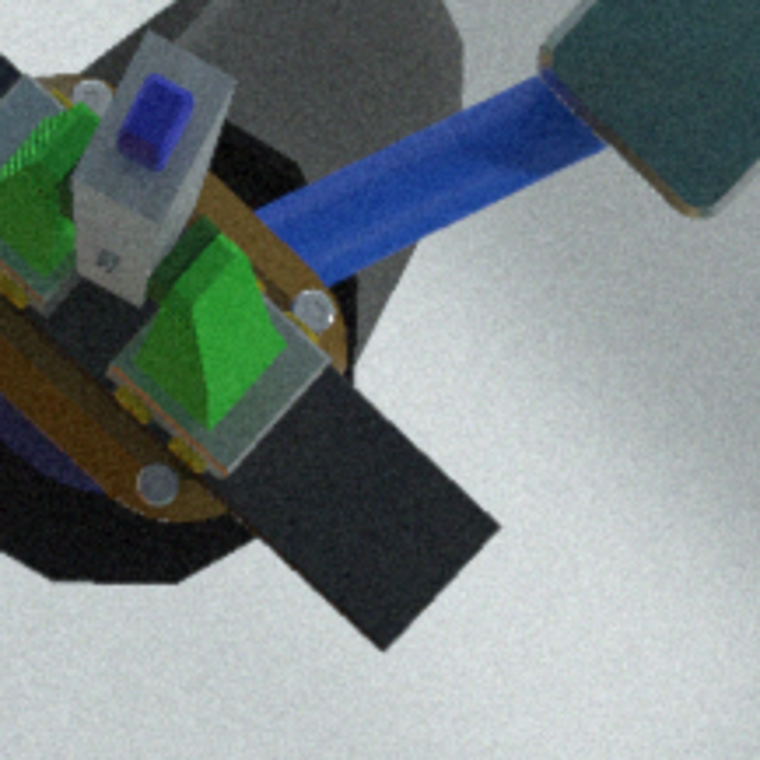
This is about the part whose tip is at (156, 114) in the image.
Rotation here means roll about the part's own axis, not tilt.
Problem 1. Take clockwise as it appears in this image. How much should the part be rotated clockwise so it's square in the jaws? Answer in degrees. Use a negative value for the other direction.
14
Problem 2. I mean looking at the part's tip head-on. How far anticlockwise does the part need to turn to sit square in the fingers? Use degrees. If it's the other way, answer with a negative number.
-14
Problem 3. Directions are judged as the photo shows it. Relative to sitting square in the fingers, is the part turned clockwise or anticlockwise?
anticlockwise
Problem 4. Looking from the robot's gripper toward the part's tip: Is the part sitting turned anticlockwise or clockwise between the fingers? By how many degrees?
14° clockwise
